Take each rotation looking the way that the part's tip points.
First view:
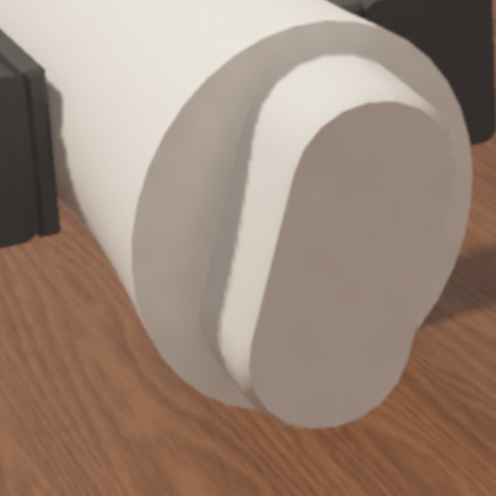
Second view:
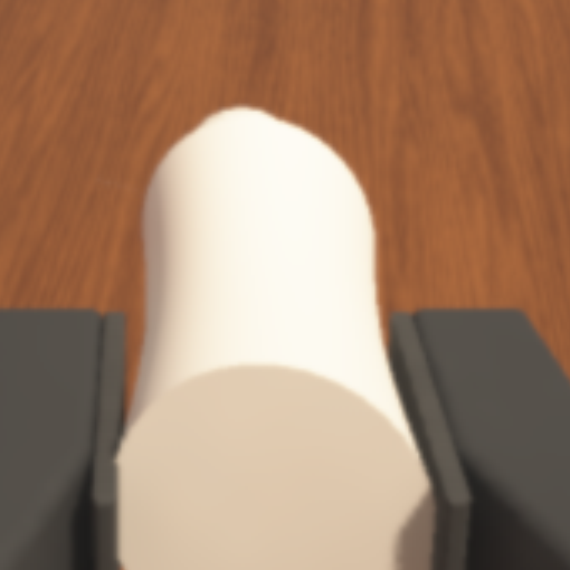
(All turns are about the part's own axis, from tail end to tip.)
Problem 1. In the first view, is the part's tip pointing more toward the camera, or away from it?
toward
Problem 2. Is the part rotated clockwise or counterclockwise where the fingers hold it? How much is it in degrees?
18° counterclockwise
